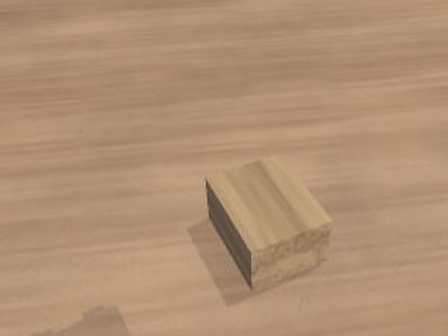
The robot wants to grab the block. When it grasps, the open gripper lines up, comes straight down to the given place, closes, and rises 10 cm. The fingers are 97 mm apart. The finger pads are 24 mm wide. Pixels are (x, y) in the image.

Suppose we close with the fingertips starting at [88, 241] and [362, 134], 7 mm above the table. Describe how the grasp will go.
It's held firmly, and lifts cleanly.
